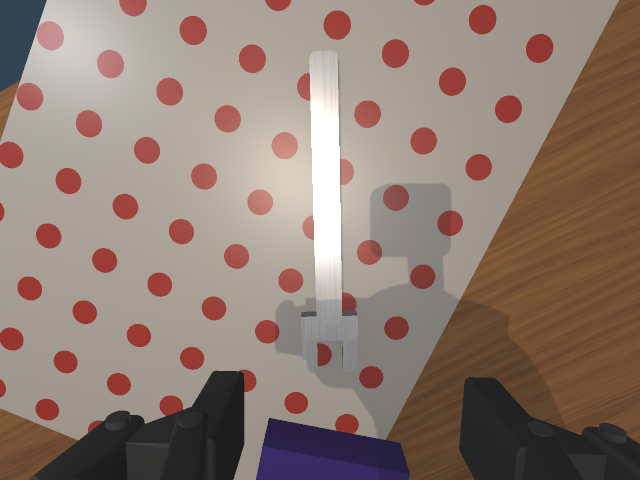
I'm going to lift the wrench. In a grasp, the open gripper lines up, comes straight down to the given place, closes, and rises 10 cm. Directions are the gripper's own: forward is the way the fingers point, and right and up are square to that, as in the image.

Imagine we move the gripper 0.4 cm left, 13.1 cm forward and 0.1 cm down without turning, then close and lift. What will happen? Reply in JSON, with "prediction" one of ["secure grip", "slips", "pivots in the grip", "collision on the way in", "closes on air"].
{"prediction": "closes on air"}

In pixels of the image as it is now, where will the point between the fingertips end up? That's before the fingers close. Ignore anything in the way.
(329, 287)

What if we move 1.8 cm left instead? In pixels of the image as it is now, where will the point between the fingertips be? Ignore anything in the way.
(288, 410)

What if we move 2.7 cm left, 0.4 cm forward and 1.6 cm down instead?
(256, 452)
